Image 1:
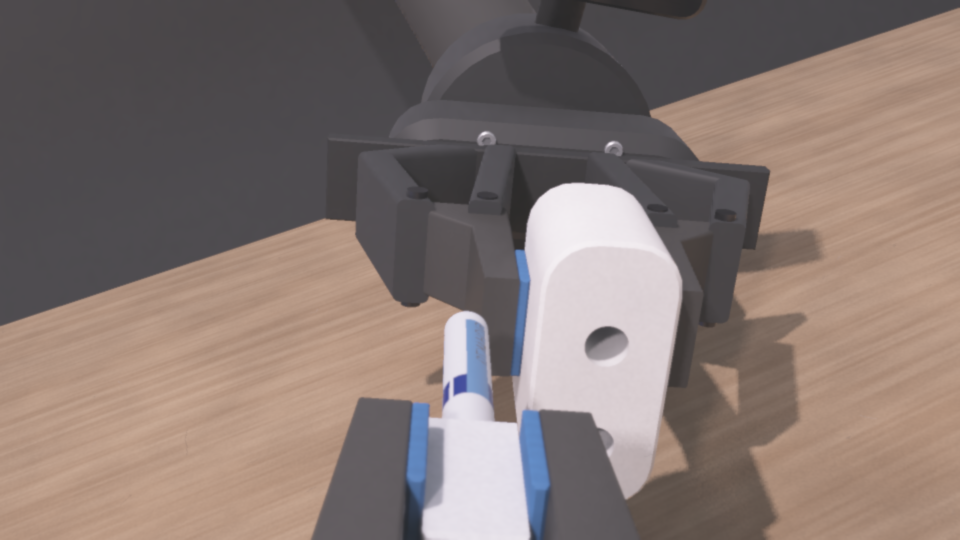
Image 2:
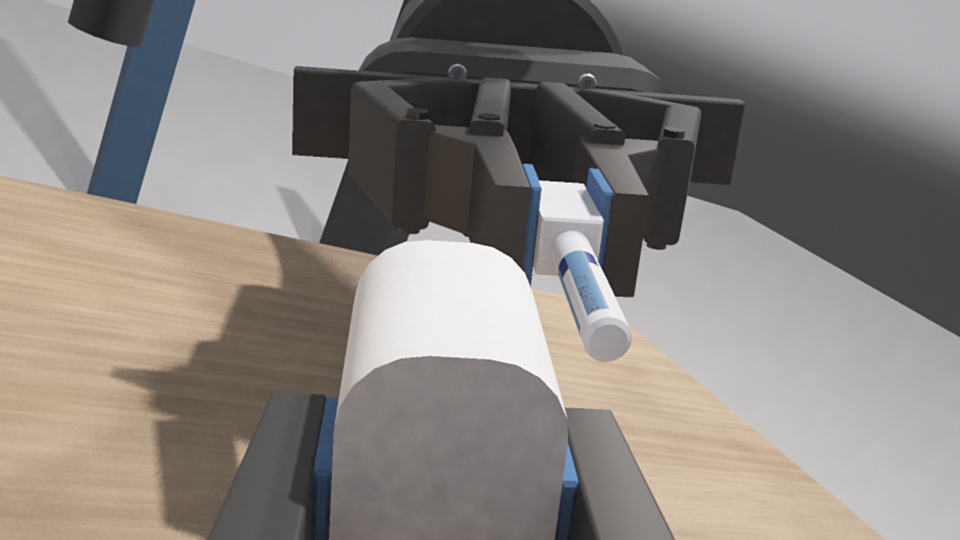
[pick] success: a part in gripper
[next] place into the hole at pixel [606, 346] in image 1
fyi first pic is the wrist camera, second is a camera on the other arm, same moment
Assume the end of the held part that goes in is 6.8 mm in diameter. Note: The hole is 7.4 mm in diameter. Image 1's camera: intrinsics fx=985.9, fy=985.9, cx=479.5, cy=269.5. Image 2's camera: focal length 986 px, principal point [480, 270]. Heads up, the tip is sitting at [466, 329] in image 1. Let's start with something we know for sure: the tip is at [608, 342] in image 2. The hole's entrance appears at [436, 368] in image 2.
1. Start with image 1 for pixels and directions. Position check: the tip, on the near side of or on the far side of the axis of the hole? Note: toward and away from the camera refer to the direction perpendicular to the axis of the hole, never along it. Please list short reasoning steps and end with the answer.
Image 1: tip at [466, 329], hole at [606, 346]
Image 2: tip at [608, 342], hole at [436, 368]
Let g be the gap along the axis, d the offset away from image 1's camera, and s the offset to the right in image 1
s ≈ -21.8 mm
In image 1 it looks -9.2 mm out along the axis: 0.45 g + 0.88 d + 0.13 s = -9.2
In image 2 it looks 2.6 mm out along the axis: 0.45 g - 0.83 d + 0.33 s = 2.6
Solving: g = 4.3 mm, d = -9.5 mm
=> near side

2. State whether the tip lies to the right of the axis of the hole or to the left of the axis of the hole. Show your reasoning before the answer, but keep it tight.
Tip at [466, 329], hole at [606, 346]
Gap along the axis ≈ 4.2 mm
Pushed straight in, it lands at [465, 318]
Its miss has a component of 133.5 px left
Scale that way ≈ 6.12 px/mm
Offset = 133.5 / 6.12 = 21.8 mm
=> left
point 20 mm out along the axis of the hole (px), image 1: [626, 405]
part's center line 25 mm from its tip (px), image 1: [467, 406]
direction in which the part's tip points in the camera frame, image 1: [-0.02, -0.36, 0.93]
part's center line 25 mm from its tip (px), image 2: [580, 275]
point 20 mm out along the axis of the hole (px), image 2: [434, 308]
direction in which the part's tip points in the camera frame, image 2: [0.06, 0.36, -0.93]
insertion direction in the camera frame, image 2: [0.06, 0.36, -0.93]
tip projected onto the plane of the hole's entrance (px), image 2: [614, 355]
